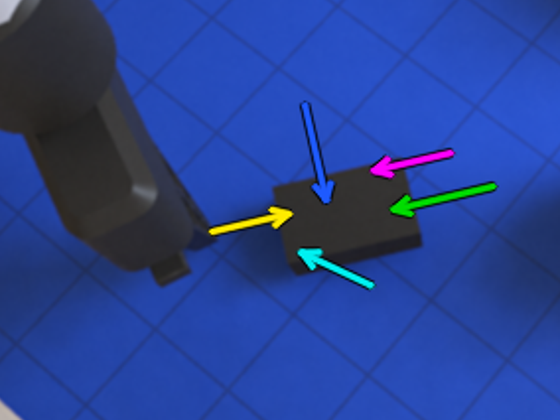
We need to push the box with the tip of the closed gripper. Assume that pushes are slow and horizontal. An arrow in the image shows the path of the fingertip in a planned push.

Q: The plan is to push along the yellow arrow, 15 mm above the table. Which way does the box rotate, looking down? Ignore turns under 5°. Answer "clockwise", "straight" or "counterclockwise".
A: straight
